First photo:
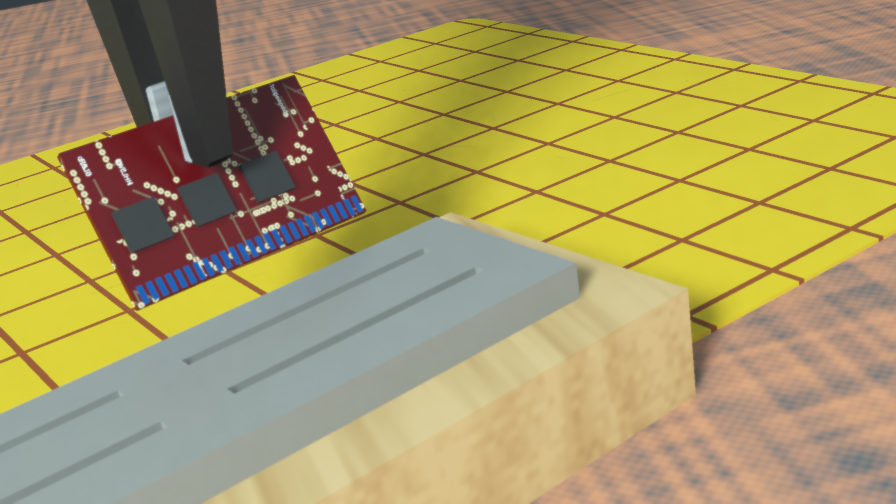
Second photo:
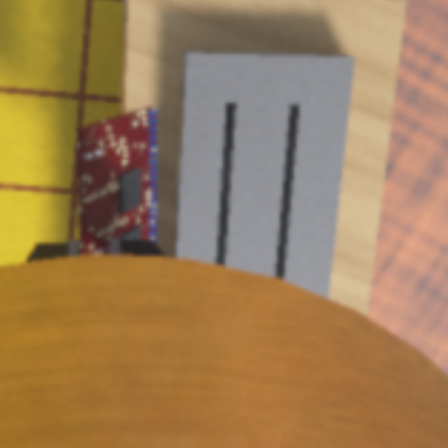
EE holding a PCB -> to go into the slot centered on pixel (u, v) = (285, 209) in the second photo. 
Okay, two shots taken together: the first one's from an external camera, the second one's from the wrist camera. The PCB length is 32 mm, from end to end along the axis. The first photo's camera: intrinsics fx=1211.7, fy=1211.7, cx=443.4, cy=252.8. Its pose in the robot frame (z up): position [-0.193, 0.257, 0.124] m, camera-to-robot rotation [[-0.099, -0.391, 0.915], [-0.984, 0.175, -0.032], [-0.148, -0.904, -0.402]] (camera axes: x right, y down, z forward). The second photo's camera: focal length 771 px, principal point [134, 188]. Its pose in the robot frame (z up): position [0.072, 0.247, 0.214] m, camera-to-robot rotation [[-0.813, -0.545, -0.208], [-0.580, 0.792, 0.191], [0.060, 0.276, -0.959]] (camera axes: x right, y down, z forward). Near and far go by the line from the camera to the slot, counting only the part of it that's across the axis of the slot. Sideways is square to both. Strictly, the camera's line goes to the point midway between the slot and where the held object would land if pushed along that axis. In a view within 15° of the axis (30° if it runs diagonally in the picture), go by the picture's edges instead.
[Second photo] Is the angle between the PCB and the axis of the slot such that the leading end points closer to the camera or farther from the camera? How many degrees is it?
farther, 18°
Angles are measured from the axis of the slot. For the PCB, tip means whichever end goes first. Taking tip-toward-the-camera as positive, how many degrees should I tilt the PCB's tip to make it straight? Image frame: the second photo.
18 degrees
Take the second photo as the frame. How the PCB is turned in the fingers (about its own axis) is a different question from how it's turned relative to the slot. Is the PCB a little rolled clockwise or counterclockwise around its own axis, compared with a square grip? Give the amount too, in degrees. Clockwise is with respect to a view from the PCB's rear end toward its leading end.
0°
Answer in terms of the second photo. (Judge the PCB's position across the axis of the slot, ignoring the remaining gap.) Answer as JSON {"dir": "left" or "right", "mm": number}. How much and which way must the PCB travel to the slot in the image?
{"dir": "right", "mm": 29.1}
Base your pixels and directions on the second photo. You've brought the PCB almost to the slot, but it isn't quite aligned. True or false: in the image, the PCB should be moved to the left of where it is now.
False
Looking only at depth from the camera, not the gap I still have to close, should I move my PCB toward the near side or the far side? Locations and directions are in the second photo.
Toward the far side.
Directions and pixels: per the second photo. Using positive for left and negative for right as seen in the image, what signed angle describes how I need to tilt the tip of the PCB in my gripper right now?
28°
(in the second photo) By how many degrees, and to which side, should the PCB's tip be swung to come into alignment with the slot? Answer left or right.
28 degrees, left
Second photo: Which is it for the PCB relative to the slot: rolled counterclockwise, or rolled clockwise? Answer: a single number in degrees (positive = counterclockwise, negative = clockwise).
3
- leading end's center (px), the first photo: [258, 258]
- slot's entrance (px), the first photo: [363, 325]
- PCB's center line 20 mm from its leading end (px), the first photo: [211, 168]
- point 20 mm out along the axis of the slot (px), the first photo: [342, 221]
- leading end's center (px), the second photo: [154, 212]
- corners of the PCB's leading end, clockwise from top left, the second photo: [151, 108], [156, 108], [157, 310], [151, 309]
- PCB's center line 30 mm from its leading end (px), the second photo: [88, 248]
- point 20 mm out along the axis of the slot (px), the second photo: [307, 235]
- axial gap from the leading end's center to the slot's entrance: 4.3 mm
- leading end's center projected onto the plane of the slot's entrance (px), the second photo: [152, 207]
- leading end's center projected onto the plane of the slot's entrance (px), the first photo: [263, 278]
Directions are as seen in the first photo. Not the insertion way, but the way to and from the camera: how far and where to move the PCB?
29.9 mm closer to the camera
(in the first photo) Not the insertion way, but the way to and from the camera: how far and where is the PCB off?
29.9 mm too far from the camera
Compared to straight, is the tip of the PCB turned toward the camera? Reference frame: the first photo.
Yes
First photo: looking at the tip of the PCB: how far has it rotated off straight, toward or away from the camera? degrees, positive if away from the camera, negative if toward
-29°
